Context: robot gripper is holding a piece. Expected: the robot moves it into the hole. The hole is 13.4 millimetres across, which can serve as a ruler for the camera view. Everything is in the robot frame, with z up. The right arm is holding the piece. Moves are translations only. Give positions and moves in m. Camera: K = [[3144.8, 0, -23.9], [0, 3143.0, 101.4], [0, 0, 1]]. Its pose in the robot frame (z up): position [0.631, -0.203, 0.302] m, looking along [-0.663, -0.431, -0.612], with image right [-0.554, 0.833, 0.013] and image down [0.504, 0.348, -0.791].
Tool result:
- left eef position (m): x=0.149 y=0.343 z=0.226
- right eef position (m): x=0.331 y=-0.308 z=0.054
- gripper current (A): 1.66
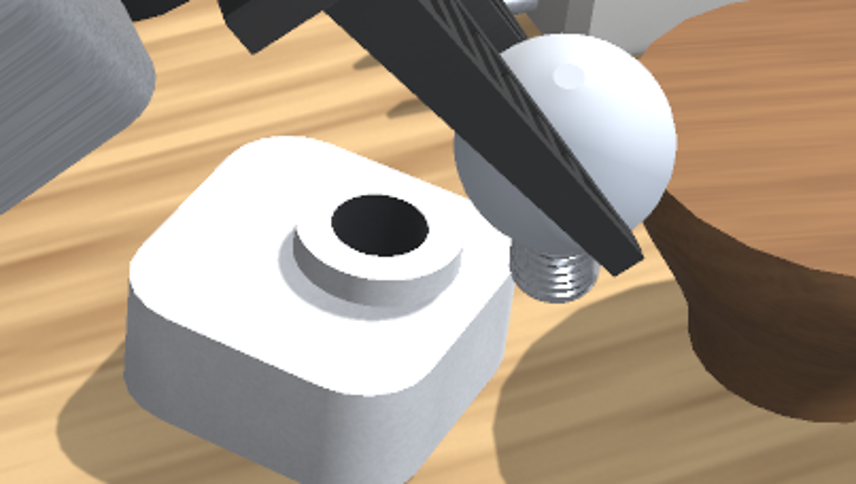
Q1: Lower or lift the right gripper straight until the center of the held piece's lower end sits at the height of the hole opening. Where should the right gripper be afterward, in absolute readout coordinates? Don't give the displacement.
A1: x=0.331 y=-0.308 z=0.046
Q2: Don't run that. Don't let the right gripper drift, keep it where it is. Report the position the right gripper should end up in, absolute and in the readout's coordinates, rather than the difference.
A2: x=0.331 y=-0.308 z=0.054
